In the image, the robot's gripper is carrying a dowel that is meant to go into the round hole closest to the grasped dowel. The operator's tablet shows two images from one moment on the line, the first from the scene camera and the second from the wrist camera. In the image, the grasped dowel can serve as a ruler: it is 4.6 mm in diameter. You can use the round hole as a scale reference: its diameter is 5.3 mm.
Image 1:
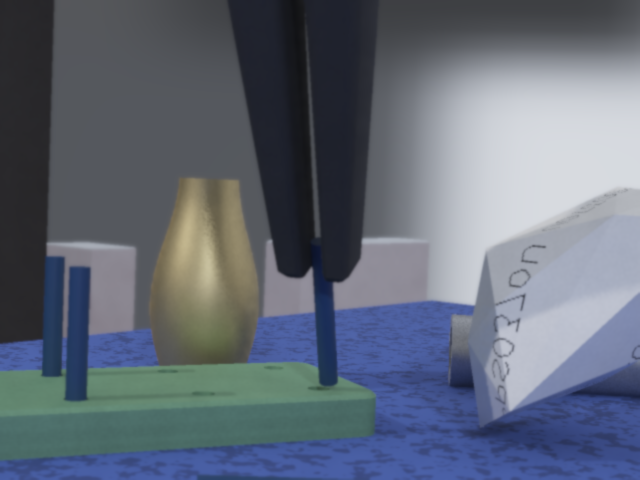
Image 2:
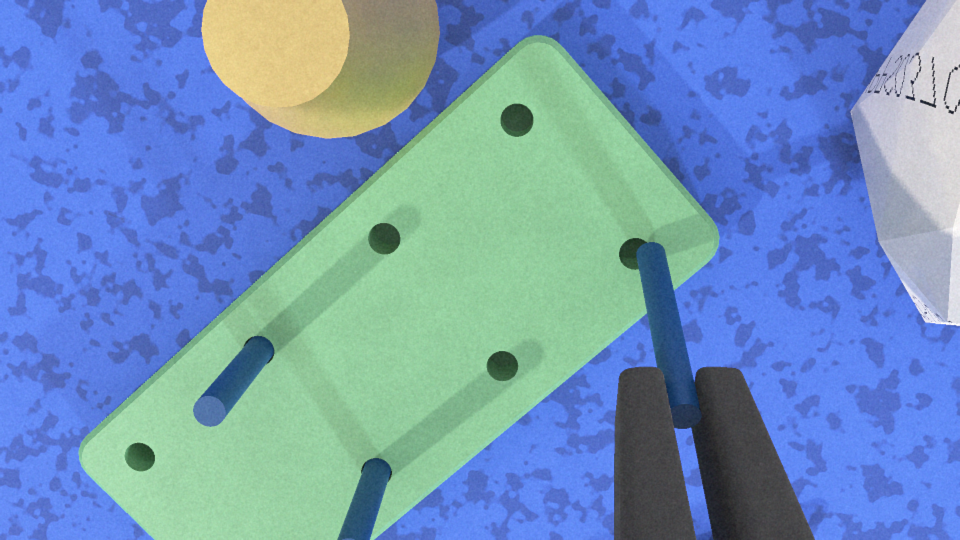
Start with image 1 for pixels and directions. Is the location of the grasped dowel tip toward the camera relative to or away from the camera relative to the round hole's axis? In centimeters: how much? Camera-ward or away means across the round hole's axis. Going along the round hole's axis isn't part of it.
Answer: Toward, 0.02 cm
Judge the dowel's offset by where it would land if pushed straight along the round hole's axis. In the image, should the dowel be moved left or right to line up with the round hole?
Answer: Left
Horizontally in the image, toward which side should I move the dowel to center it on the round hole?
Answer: The left.
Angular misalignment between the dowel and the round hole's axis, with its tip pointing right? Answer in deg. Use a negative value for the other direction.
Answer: 5
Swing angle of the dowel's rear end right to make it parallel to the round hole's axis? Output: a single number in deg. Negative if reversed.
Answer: 5
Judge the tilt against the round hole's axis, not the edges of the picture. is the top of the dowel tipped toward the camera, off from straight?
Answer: yes
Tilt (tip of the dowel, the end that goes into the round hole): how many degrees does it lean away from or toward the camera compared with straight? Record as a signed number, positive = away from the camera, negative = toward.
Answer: 23°
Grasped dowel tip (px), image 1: [328, 381]
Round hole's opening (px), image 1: [318, 388]
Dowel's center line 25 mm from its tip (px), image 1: [323, 289]
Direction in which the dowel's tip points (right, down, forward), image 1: [0.05, 0.90, 0.43]
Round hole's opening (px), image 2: [635, 253]
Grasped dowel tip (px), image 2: [650, 253]
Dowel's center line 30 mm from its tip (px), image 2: [676, 379]
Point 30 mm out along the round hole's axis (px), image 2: [656, 300]
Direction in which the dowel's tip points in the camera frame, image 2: [0.00, -0.59, 0.81]
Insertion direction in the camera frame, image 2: [0.03, -0.22, 0.98]
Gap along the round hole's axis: 0.19 cm
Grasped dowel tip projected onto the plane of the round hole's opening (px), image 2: [649, 251]
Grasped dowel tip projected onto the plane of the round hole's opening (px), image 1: [328, 389]
